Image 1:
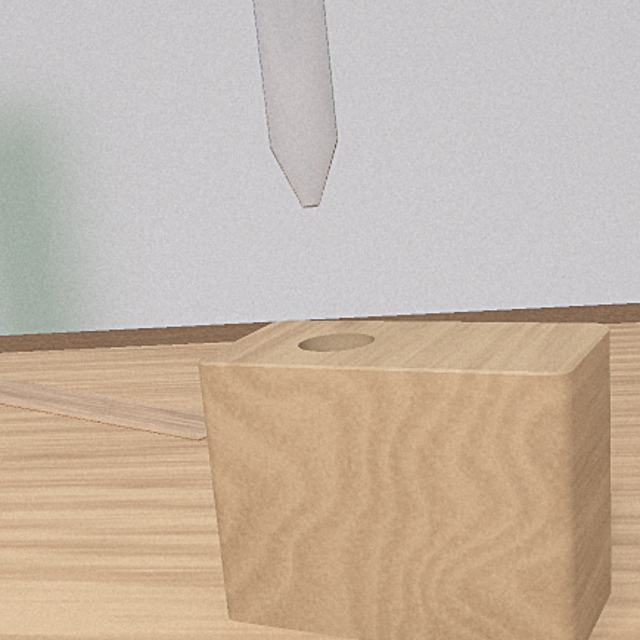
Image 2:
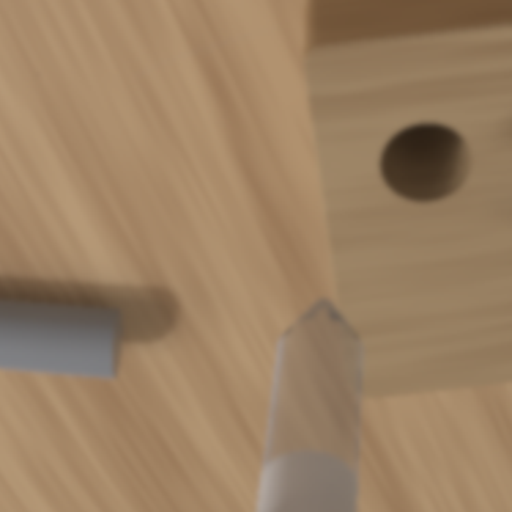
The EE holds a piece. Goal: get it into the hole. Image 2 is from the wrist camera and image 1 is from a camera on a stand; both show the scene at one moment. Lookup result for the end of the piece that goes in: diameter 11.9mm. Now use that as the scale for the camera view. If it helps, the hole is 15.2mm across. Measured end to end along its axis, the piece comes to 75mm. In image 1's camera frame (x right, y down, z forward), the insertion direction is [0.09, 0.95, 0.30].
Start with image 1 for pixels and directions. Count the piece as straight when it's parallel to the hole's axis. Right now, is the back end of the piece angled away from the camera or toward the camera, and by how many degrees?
Toward the camera, 2 degrees

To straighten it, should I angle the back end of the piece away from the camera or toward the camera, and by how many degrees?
Away from the camera, 2 degrees

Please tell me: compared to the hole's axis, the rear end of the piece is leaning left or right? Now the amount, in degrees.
1 degree left

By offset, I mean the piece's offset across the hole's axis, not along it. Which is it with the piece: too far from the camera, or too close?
Too close to the camera, 18 mm.

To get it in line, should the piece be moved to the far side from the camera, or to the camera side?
To the far side from the camera, 18 mm.
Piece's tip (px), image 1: (310, 206)
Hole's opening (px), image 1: (336, 342)
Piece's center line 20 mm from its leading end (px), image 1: (297, 87)
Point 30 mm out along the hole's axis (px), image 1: (323, 187)
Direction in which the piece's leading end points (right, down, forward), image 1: [0.12, 0.93, 0.34]
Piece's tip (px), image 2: (323, 305)
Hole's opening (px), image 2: (425, 163)
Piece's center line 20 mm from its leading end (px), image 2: (316, 394)
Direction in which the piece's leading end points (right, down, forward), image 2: [0.08, -0.34, 0.94]
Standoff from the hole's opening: 29 mm
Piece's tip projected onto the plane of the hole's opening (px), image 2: (324, 202)
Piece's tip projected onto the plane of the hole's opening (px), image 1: (324, 365)
